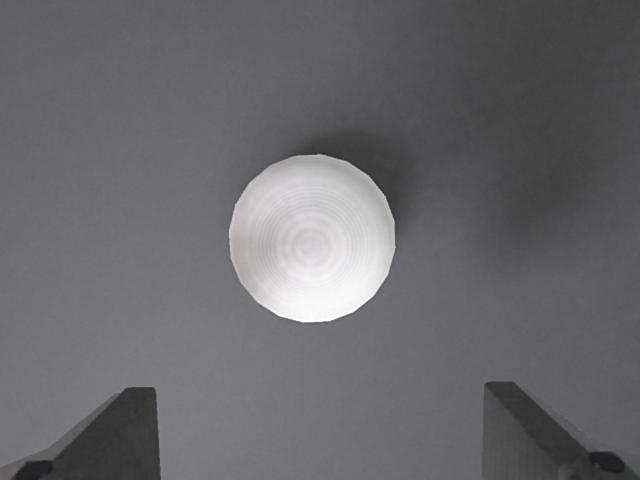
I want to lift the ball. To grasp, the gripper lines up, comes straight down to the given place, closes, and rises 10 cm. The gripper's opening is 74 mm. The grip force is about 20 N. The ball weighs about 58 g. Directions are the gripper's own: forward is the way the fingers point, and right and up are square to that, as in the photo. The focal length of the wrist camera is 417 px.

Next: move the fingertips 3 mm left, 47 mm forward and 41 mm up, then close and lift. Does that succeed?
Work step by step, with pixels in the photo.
Open fingertips: (198, 236) and (421, 233)
Their height above the table: 34 mm
Way in: clear.
The fingers overlap it by 23 mm from their tips.
Width at the pads: 54 mm
Once gripped, the pads press on it about 10° from head-on.
Weight: about 58 g
Center of mass: (312, 238), 2 mm horizontally from the middle of where it's gripped
The pads can hold that.
Answer: Yes

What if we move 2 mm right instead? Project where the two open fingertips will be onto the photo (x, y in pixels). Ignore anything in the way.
(169, 435) and (492, 430)

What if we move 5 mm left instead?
(136, 436) and (458, 430)
